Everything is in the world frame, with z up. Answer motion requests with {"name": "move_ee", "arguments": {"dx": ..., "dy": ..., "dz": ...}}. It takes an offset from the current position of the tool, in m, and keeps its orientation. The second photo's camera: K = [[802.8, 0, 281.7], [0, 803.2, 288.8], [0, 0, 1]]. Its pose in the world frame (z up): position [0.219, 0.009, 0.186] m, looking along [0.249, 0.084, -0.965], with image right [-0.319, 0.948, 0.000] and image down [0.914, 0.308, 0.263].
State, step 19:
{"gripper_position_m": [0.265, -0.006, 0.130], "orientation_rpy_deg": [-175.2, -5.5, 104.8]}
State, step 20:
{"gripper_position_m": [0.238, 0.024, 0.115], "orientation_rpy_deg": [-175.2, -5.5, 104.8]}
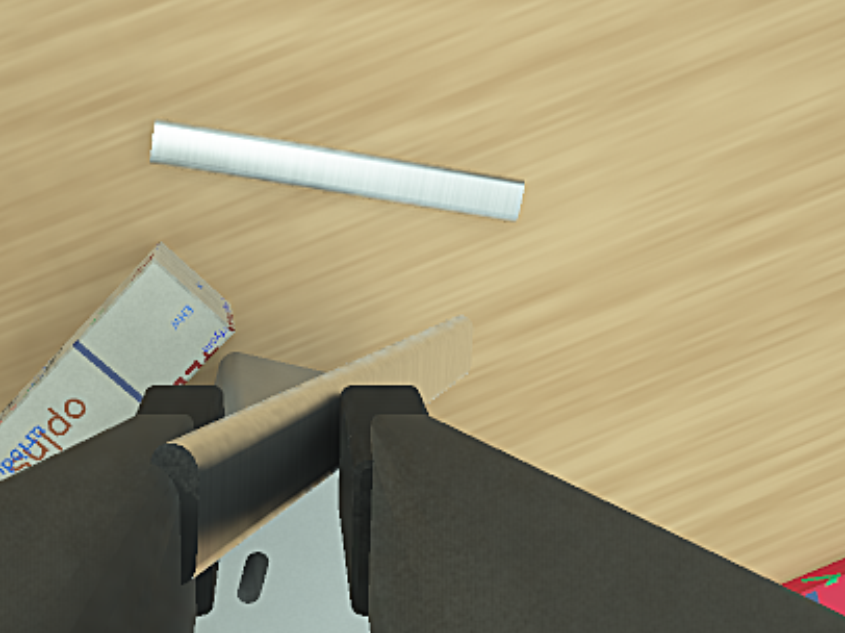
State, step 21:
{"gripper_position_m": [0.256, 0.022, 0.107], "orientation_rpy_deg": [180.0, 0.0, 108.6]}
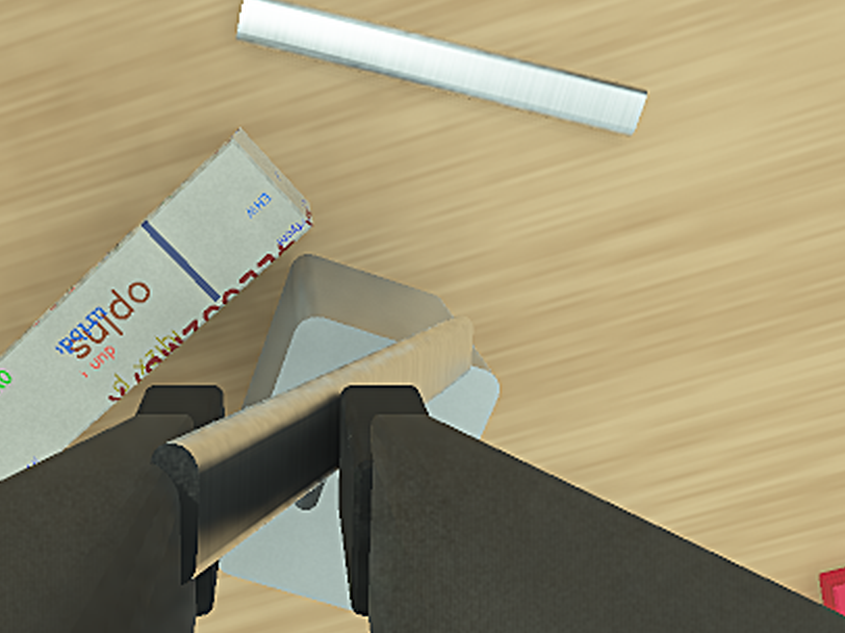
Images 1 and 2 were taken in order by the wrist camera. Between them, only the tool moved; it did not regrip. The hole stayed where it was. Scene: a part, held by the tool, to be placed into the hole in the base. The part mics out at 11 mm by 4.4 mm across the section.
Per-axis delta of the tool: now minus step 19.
[-0.009, 0.028, -0.023]
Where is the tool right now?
[0.256, 0.022, 0.107]
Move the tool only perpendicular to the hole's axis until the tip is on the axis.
{"name": "move_ee", "arguments": {"dx": 0.035, "dy": -0.016, "dz": 0.000}}
